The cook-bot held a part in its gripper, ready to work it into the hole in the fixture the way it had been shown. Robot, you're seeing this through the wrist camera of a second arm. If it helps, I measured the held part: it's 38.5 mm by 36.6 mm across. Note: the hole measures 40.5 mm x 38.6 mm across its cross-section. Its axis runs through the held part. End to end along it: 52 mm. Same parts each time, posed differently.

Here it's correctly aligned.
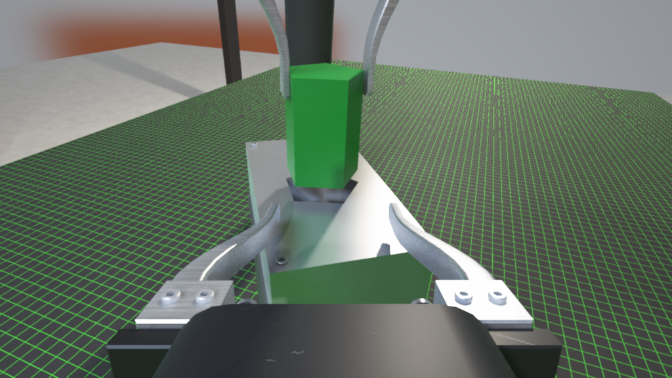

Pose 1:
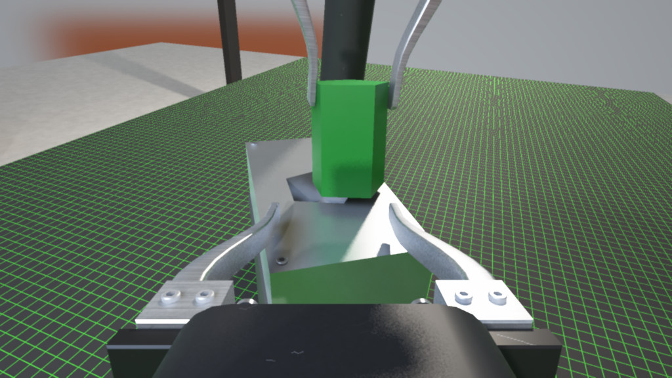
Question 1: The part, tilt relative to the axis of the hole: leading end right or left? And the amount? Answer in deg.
right, 2°
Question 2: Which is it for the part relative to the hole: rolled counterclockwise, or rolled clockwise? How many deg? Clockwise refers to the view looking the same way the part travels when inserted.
clockwise, 2°
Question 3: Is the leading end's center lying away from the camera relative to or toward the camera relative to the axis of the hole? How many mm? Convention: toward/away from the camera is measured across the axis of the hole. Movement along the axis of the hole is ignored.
toward, 5.5 mm
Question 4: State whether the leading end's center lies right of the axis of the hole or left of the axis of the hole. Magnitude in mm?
right, 13.9 mm
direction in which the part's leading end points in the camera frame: [0.00, 0.94, 0.35]

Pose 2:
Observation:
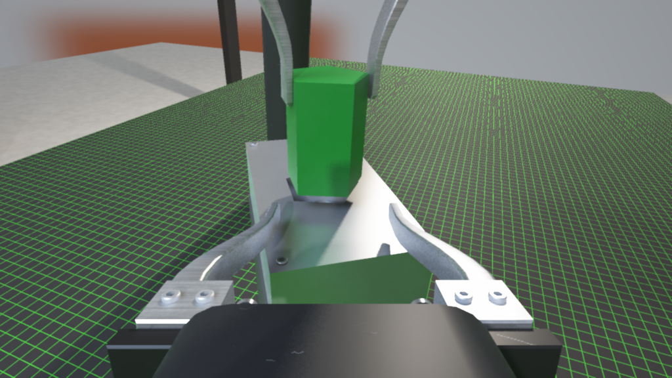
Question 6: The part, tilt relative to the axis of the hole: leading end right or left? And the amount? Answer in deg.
0°
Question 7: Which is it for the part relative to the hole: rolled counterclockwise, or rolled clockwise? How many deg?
counterclockwise, 1°
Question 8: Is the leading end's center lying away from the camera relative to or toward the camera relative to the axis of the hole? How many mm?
toward, 9.2 mm
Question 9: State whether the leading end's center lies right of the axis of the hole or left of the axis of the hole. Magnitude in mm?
right, 1.5 mm
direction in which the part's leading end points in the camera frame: [-0.03, 0.87, 0.49]

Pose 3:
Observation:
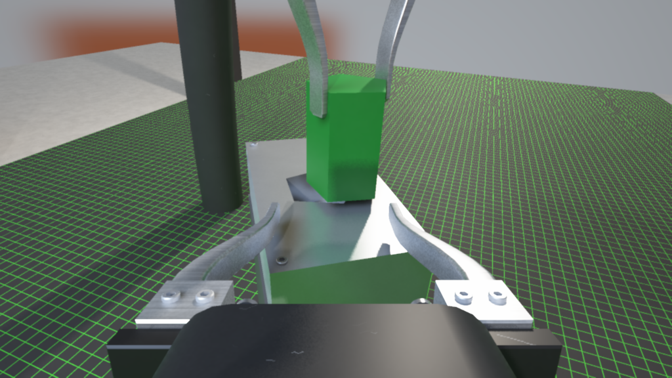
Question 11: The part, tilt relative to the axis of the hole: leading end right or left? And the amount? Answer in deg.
0°
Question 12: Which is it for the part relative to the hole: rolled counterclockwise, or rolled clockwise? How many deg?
counterclockwise, 13°
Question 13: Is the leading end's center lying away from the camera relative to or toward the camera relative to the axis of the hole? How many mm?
toward, 5.3 mm
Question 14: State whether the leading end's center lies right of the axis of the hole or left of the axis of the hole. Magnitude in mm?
right, 12.3 mm
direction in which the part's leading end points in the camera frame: [-0.03, 0.87, 0.49]

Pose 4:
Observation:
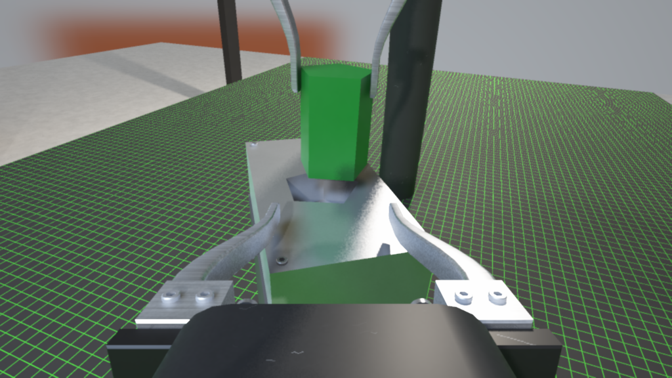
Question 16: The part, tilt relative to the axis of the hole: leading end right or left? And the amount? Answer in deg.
0°
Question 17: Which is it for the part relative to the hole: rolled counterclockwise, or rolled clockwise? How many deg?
clockwise, 1°
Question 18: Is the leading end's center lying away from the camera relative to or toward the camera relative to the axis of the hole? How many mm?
away, 12.6 mm
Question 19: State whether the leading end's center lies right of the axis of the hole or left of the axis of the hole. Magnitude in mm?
right, 6.2 mm
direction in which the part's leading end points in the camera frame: [-0.04, 0.87, 0.49]

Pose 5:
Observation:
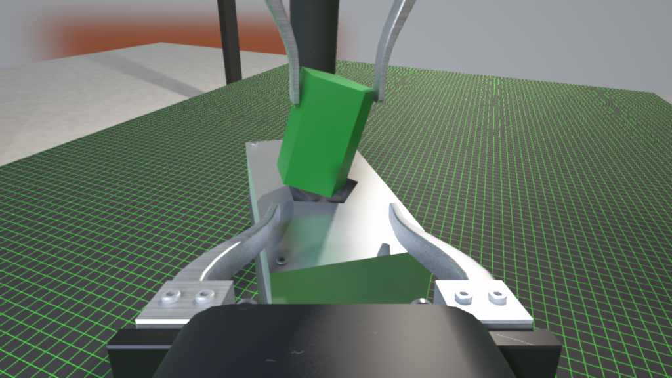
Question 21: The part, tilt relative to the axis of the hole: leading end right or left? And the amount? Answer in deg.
left, 15°
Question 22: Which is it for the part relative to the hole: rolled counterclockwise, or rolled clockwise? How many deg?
0°
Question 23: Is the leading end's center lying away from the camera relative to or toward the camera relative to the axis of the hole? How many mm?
toward, 3.3 mm
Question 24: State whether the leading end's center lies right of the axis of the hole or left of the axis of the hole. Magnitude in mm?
left, 6.0 mm
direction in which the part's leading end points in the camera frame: [-0.29, 0.88, 0.38]

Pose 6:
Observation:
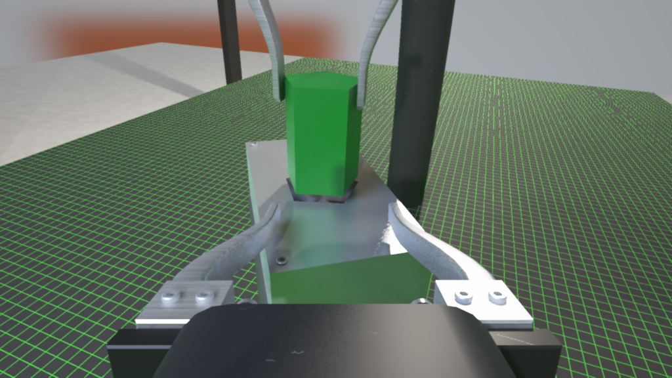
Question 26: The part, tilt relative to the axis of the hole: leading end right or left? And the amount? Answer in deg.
0°
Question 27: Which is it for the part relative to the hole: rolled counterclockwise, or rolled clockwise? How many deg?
0°
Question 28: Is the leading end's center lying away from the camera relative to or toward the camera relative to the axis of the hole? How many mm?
toward, 0.6 mm
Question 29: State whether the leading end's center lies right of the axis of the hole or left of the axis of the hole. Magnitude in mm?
right, 0.3 mm
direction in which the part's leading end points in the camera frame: [-0.03, 0.87, 0.50]

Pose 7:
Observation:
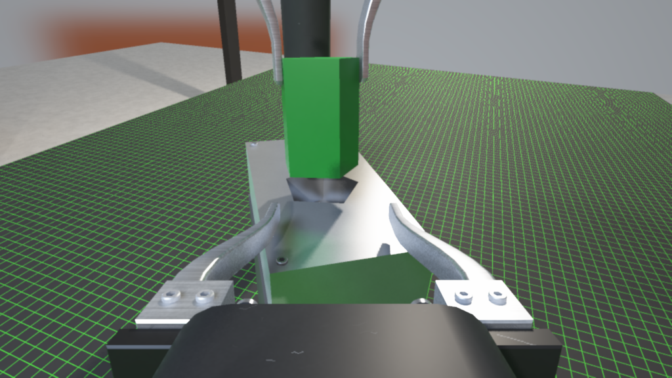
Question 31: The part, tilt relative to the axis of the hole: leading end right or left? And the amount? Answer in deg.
right, 2°
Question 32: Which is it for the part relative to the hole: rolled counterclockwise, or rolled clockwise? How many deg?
clockwise, 4°
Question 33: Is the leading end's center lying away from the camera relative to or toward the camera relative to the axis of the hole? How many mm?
toward, 6.0 mm
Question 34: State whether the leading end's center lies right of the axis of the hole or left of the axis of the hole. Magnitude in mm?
left, 0.9 mm
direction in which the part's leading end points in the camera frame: [0.01, 0.93, 0.36]
